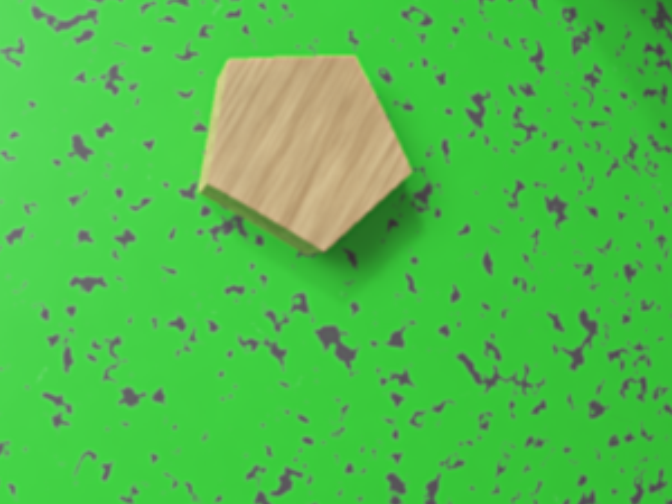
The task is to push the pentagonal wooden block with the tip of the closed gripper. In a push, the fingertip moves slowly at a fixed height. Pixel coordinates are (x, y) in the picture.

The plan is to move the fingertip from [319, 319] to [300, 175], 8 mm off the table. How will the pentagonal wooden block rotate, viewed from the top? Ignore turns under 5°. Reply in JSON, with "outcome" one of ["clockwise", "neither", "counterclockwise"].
{"outcome": "neither"}

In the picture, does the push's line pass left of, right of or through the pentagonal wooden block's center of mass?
Through it

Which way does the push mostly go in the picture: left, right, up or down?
up
